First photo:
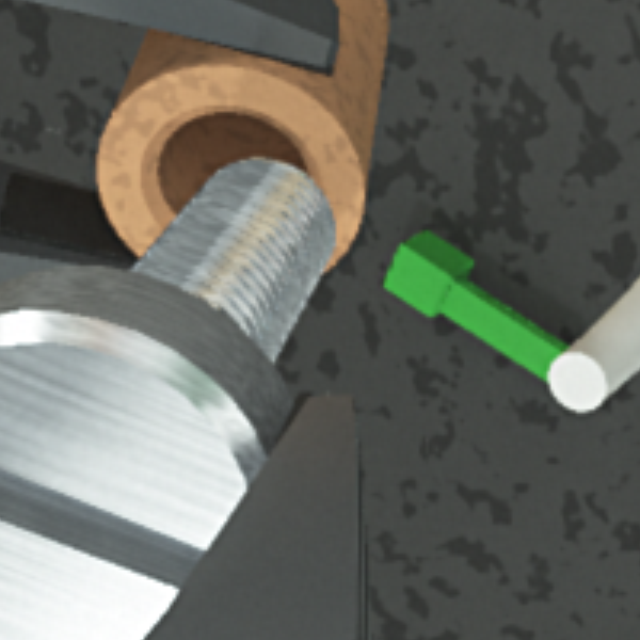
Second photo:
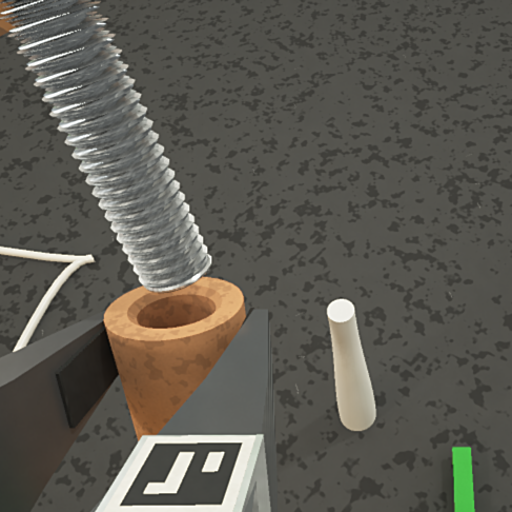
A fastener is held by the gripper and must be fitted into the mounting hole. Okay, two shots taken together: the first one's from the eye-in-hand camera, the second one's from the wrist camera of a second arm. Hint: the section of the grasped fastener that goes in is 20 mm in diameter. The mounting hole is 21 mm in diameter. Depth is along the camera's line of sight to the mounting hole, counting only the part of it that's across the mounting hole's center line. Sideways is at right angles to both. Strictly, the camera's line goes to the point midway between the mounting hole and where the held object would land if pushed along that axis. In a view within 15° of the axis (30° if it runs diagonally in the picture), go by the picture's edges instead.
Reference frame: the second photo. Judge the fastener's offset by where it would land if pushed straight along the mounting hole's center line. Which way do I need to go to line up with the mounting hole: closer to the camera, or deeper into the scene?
Closer to the camera.
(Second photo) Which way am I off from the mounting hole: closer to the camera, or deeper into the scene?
Deeper into the scene.
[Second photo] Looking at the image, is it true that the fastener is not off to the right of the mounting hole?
No
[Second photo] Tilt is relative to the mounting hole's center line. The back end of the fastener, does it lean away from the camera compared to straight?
No
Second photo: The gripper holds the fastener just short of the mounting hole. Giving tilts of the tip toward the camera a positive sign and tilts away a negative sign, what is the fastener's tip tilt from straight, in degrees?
-4°
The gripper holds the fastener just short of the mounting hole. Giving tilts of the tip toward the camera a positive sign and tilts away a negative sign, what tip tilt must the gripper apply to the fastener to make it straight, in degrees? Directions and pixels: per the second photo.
+4°
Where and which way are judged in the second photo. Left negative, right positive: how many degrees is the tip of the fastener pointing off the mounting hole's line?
13°
